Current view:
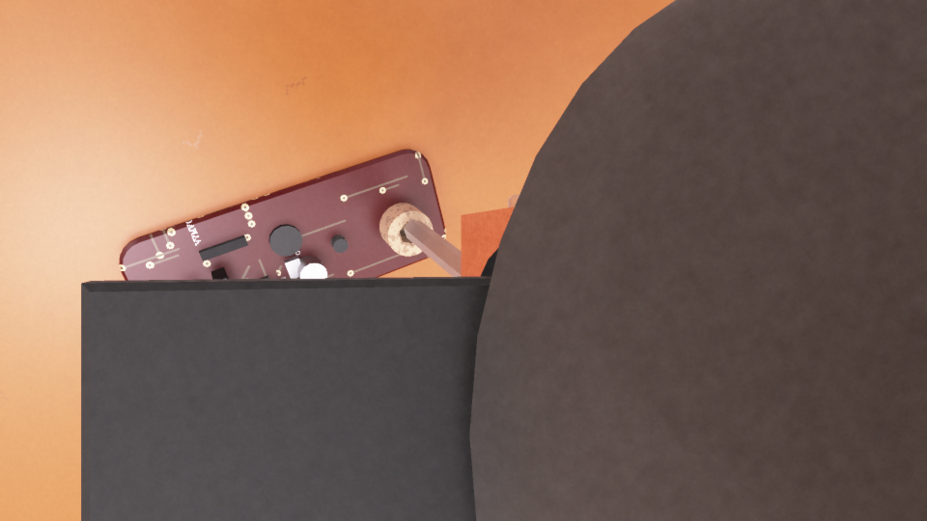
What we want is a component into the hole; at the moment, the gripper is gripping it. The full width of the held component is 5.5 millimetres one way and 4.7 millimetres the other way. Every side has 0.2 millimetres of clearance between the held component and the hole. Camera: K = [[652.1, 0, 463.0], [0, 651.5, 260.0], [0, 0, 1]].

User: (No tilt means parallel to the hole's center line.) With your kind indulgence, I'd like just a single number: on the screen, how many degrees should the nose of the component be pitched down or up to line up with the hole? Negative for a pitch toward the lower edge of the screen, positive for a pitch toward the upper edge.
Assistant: +2°
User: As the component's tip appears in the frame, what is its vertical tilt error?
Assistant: Tip tilted down
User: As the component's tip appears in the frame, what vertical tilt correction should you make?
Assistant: Tip tilted up
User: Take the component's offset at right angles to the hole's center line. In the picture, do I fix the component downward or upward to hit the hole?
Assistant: Fix it downward in the picture.
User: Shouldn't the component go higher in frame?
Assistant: No
